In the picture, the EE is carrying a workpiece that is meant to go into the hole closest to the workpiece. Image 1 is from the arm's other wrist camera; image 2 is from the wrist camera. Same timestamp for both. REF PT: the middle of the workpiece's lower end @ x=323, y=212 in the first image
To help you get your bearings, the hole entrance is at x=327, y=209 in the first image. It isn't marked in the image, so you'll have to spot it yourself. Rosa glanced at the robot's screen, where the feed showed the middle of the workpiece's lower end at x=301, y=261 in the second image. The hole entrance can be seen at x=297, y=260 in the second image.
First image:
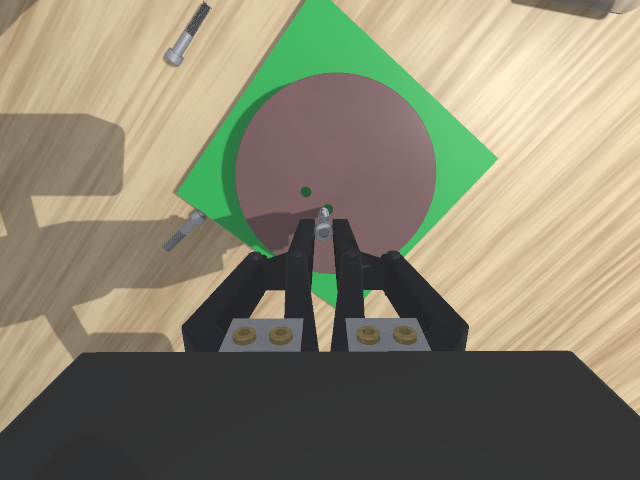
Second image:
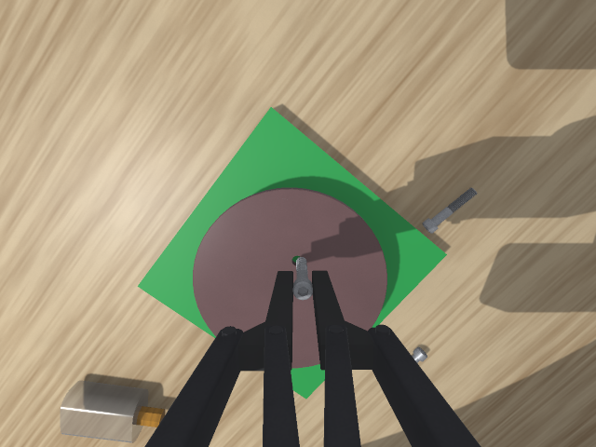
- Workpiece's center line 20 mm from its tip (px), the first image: x=323, y=222
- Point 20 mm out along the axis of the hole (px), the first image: x=328, y=218
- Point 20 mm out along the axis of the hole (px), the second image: x=297, y=274
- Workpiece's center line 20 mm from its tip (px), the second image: x=302, y=275
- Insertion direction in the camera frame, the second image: [-0.01, -0.25, 0.97]
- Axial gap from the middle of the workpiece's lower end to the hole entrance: 3 mm
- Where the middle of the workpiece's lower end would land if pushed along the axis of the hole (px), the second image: x=301, y=259
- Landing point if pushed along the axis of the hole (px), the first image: x=323, y=210
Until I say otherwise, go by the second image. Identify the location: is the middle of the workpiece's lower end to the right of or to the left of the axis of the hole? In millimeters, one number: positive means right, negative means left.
+2
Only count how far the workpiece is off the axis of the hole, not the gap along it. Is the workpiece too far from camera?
No
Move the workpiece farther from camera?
Yes
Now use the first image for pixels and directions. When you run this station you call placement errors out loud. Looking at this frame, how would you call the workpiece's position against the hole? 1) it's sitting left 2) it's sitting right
1
